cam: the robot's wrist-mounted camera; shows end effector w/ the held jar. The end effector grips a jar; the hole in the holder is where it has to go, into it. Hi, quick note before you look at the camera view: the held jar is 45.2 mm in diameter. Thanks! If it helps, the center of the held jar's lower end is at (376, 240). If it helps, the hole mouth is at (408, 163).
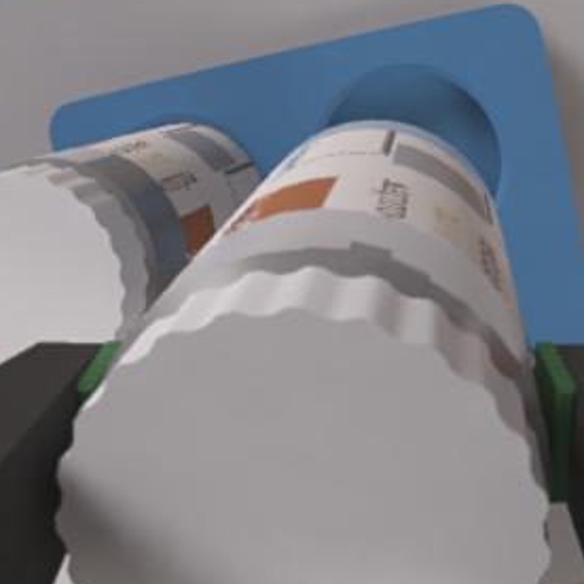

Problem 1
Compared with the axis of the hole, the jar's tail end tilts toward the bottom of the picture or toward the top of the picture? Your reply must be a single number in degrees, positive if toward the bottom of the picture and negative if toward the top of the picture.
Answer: 3
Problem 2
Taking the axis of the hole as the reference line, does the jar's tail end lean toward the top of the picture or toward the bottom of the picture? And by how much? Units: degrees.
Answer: Down, 3°
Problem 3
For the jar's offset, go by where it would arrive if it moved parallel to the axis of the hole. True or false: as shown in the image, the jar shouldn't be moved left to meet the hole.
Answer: False
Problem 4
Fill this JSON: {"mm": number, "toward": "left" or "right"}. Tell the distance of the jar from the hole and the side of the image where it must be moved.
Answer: {"mm": 4.3, "toward": "left"}
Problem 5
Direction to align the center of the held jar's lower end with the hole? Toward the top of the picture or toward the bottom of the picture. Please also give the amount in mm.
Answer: Up, 5.1 mm
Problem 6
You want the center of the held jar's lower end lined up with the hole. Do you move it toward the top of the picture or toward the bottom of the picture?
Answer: Up
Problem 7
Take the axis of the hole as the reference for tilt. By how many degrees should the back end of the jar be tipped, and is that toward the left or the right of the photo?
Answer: 6°, toward the left.
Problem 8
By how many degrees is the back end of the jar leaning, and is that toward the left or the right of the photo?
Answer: 6°, toward the right.
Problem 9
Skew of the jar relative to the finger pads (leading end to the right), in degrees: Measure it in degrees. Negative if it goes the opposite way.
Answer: 4
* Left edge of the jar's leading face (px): (266, 239)
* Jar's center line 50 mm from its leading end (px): (354, 325)
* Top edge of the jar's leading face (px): (376, 129)
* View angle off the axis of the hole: 10°
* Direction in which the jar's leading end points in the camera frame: [0.08, -0.20, 0.98]
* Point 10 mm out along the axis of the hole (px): (403, 168)
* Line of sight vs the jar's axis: 14°
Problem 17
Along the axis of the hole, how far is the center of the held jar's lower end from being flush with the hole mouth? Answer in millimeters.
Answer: Hard to tell when looking along the axis: about 53 to 81 mm. A side view would settle it.
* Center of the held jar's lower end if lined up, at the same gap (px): (353, 212)
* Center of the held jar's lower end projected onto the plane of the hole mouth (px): (425, 184)
